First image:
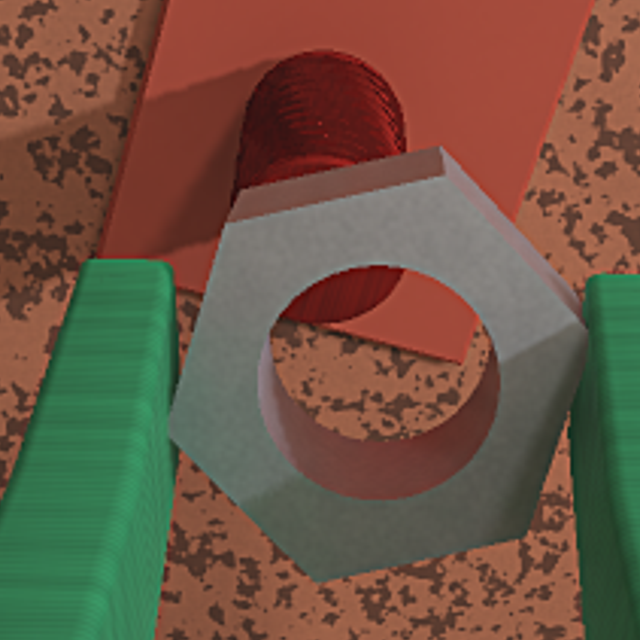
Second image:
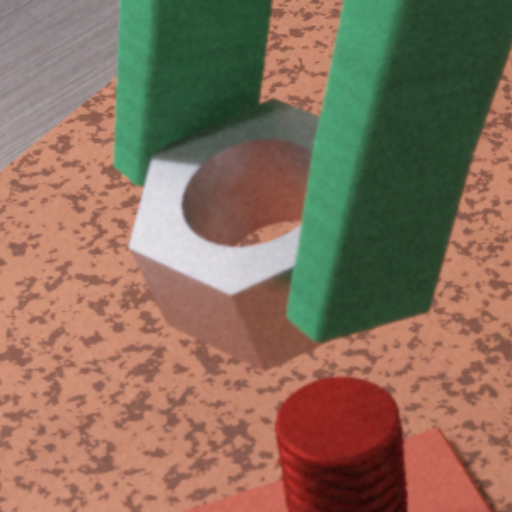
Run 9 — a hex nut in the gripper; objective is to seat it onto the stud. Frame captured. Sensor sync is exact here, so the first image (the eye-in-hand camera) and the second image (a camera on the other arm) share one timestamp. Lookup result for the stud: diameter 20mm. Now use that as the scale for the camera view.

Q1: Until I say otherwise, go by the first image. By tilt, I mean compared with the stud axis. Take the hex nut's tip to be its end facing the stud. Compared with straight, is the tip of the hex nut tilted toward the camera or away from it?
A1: The tip is tilted 12° away from the camera.

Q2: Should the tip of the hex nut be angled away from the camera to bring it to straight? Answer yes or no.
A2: no

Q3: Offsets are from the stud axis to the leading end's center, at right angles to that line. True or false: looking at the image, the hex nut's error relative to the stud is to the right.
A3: True

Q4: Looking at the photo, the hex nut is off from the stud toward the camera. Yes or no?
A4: Yes

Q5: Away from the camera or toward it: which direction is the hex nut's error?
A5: Toward the camera.
